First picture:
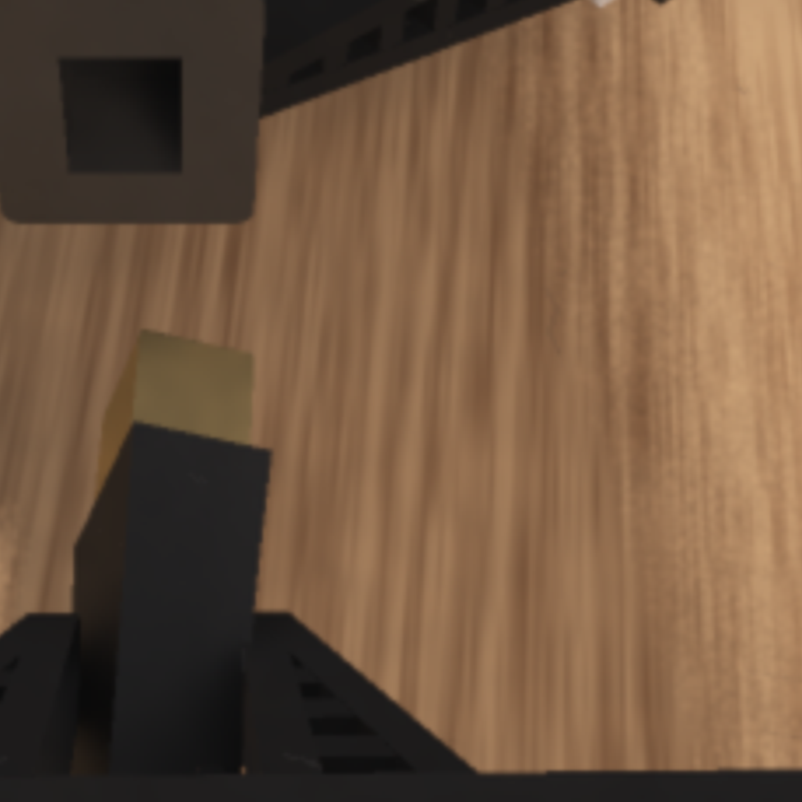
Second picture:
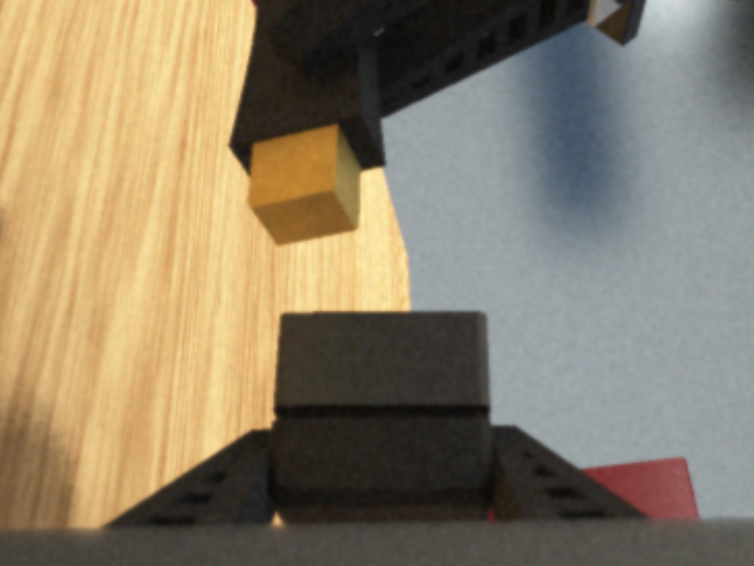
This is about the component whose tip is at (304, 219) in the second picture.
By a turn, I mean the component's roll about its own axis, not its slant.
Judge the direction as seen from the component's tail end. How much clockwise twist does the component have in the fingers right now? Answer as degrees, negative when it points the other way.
16
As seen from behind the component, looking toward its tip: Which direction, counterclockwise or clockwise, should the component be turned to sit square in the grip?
counterclockwise
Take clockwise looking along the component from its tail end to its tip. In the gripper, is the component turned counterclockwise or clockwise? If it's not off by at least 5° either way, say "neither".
clockwise
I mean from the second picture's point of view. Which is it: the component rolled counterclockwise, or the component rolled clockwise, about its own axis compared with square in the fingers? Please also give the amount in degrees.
counterclockwise, 16°
